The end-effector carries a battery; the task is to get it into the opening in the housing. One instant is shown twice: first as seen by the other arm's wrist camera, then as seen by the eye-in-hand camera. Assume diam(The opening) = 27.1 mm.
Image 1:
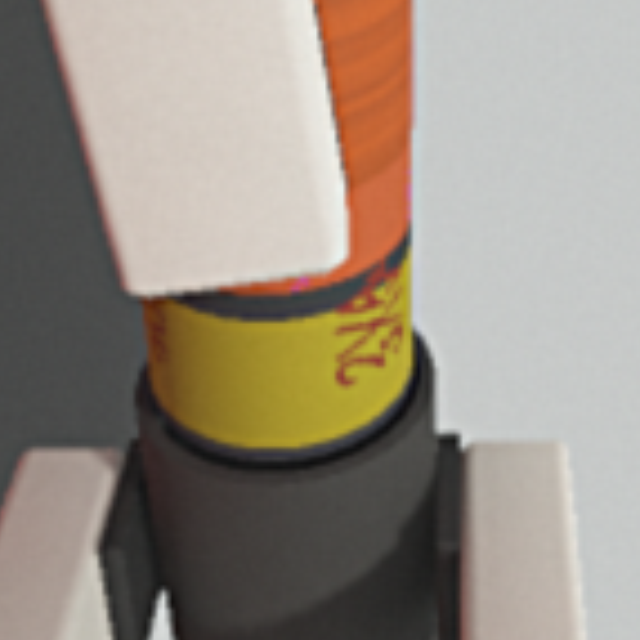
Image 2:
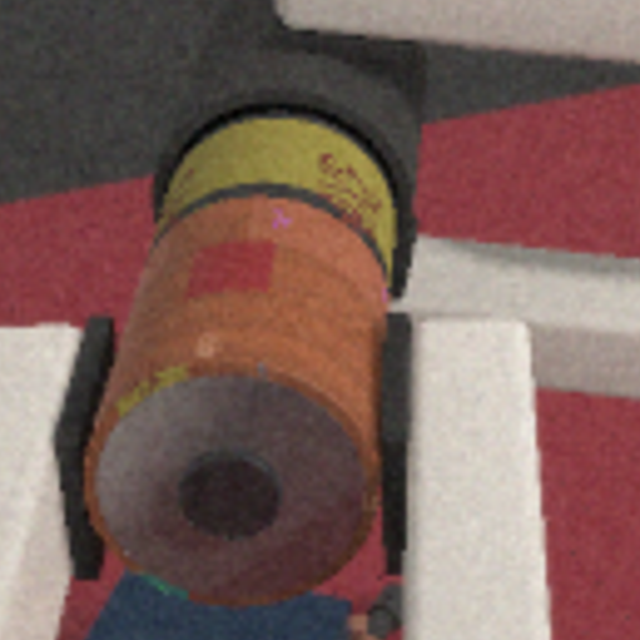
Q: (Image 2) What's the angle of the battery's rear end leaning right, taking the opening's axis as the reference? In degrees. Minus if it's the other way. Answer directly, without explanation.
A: 2
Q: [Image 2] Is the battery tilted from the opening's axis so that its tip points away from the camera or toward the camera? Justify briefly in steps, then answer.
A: Tip at (281, 213)
50 mm back along its center line: (231, 489)
If it were straight, that would be at (212, 504)
The difference has a component of 17.6 px toward the camera
At about 9.22 px/mm, that's 17.6 / 9.22 = 1.9 mm
Its rear end leans asin(1.9 / 50) = 2° that way, so its tip points away from the camera
=> Away
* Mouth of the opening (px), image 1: (286, 378)
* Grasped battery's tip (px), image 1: (283, 370)
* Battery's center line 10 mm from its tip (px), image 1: (278, 292)
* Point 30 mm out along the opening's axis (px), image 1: (263, 123)
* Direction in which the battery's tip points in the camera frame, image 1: [-0.03, 0.84, 0.53]
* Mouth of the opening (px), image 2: (282, 207)
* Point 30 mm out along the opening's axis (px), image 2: (246, 360)
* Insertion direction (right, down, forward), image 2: [0.02, -0.38, 0.93]
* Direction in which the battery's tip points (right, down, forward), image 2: [-0.01, -0.35, 0.94]
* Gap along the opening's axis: 1.0 mm
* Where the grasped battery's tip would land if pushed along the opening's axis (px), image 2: (282, 209)
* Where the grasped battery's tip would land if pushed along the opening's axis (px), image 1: (283, 378)
